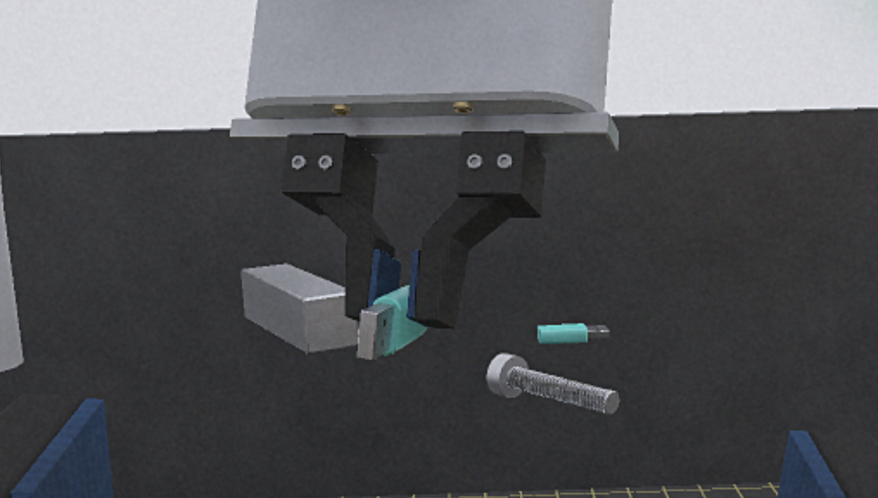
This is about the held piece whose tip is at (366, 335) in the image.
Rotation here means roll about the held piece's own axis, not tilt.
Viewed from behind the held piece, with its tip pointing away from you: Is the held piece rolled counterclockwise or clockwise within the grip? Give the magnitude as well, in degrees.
9° counterclockwise
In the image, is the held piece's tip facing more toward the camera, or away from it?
toward
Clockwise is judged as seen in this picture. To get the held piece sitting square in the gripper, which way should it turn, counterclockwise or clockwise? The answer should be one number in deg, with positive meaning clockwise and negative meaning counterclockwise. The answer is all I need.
-9
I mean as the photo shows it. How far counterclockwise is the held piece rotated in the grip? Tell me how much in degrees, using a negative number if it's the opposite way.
-9
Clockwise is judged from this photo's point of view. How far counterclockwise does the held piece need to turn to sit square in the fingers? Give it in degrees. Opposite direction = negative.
9
